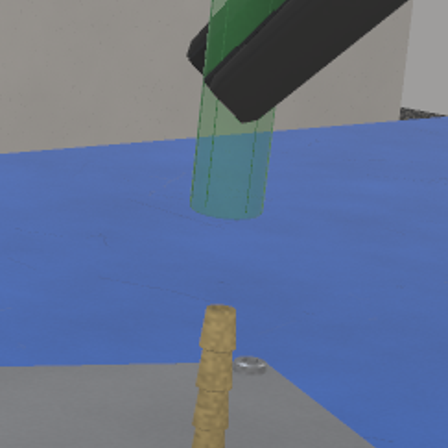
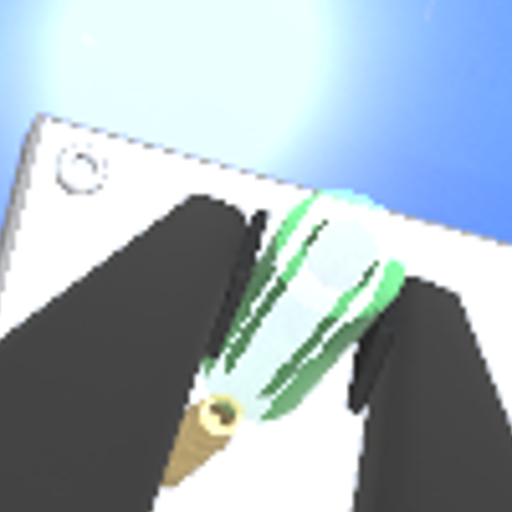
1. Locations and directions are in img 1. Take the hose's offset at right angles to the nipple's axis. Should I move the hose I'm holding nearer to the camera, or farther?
I should move it farther.
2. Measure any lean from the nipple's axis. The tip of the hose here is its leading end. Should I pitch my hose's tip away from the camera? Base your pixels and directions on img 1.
No.
